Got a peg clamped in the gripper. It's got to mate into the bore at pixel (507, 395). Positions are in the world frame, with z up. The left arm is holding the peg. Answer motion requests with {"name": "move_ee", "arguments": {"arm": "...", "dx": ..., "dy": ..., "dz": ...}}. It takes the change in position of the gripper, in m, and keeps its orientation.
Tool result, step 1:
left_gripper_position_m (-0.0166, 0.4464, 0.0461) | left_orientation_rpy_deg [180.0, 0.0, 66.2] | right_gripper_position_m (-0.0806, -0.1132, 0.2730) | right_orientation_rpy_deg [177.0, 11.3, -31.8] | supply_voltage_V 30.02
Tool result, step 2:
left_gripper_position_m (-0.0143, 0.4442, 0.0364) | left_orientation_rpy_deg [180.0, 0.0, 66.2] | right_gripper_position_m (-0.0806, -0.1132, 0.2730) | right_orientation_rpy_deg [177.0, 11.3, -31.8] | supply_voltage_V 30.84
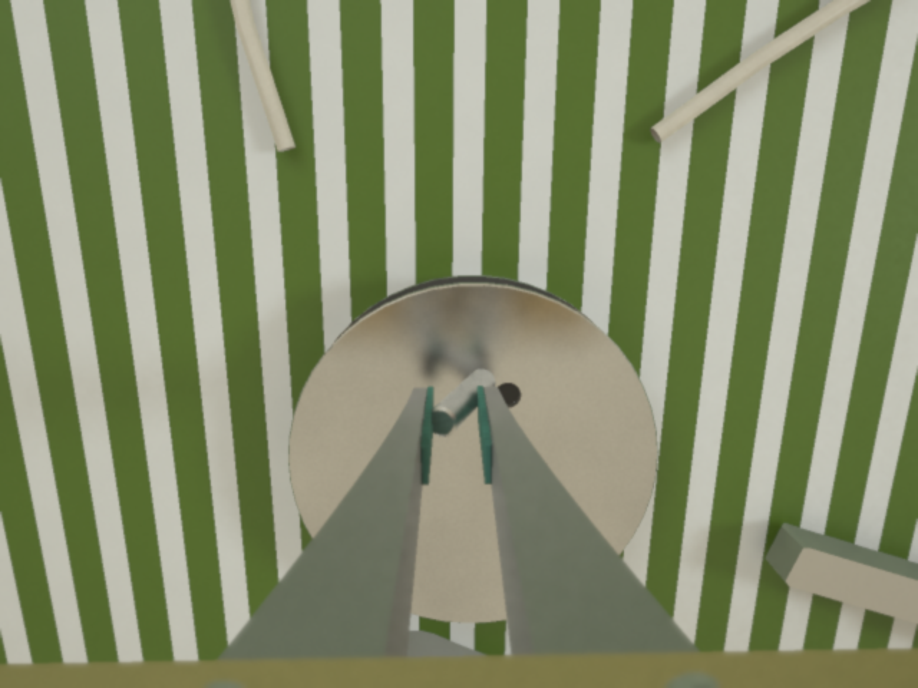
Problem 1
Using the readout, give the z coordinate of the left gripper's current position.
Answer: 0.0364

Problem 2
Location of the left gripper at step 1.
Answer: (-0.0166, 0.4464, 0.0461)

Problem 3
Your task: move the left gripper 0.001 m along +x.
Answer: {"name": "move_ee", "arguments": {"arm": "left", "dx": 0.0010, "dy": 0.0000, "dz": 0.0000}}
